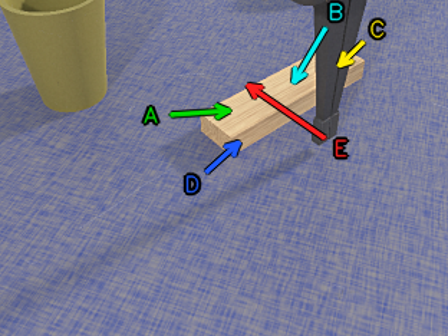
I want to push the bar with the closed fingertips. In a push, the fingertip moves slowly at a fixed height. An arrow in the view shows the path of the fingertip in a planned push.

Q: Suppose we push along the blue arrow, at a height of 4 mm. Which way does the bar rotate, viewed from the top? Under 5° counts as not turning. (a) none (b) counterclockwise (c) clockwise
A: a
